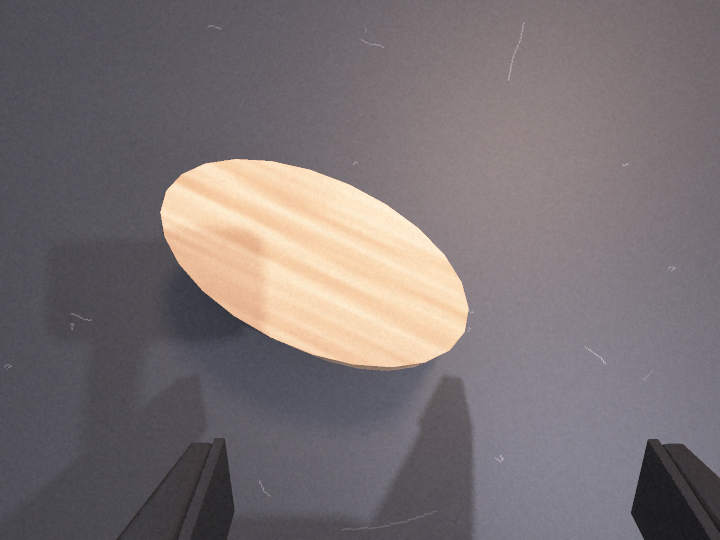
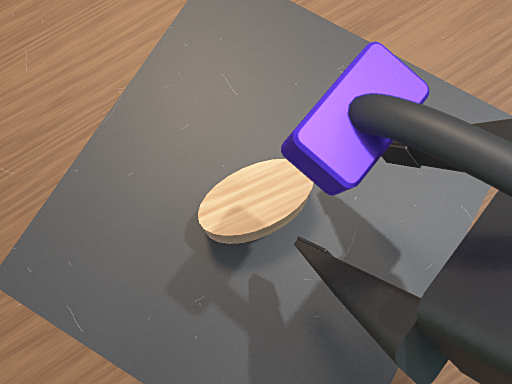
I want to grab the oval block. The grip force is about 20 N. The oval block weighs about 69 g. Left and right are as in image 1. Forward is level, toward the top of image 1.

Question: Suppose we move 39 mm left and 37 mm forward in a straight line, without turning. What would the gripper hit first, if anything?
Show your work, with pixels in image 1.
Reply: Path of the gripper's tip: (432, 475) to (225, 269)
Height above the table: 76 mm to 76 mm
Nothing is in the way.
Answer: Nothing
